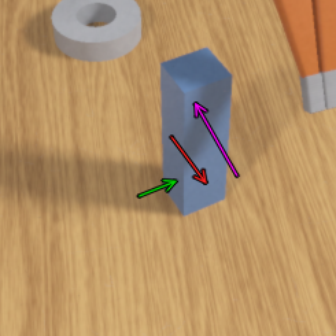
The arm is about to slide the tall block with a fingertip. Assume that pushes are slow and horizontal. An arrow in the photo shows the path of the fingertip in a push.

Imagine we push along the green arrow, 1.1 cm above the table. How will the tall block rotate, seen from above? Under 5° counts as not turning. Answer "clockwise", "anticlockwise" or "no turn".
clockwise
